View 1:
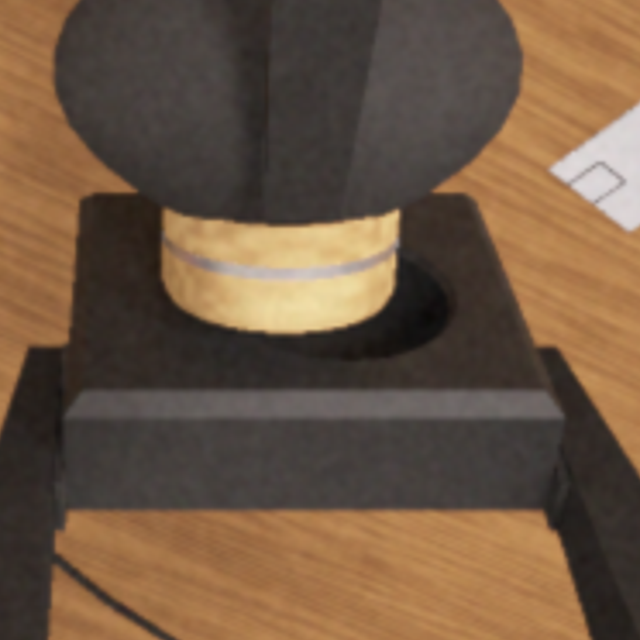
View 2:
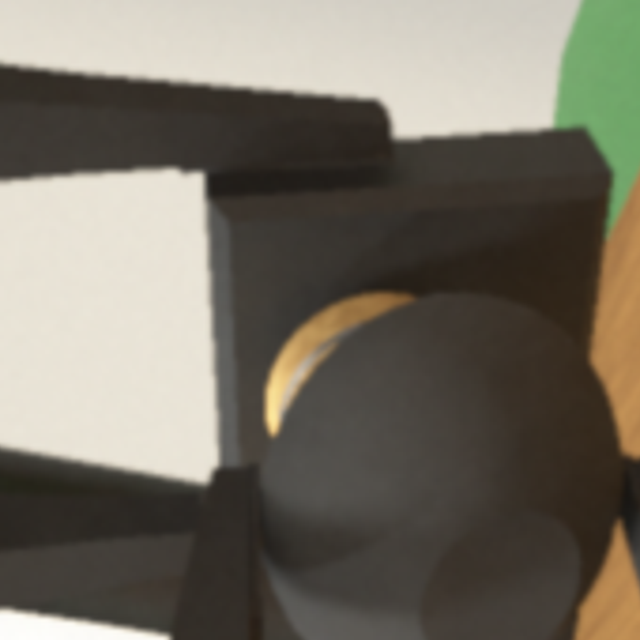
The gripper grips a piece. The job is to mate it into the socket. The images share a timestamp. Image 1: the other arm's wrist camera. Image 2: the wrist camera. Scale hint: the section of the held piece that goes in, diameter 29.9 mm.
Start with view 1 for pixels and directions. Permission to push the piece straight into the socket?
Not yet. Swing the piece's tail end 2° right and 11° toward the camera, pivoting on its leading end. Shift the piece 7.7 mm right and 5.4 mm away from the camera. Then guide it straight in.
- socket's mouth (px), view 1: (335, 291)
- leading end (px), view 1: (277, 290)
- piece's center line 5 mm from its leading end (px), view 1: (278, 254)
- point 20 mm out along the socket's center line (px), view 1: (348, 158)
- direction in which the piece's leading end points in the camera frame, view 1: [0.01, 0.92, 0.40]
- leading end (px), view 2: (363, 382)
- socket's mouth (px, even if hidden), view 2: (388, 416)
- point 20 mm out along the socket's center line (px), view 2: (411, 500)
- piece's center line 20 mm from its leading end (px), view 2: (415, 461)
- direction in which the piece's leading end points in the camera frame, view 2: [-0.29, -0.58, 0.77]
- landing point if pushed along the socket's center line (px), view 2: (360, 371)
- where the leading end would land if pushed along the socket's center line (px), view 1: (276, 308)
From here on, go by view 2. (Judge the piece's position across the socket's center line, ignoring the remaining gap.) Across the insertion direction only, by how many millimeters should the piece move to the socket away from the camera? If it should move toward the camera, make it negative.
+9.1 mm
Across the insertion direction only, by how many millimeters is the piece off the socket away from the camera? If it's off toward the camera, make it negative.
-9.1 mm
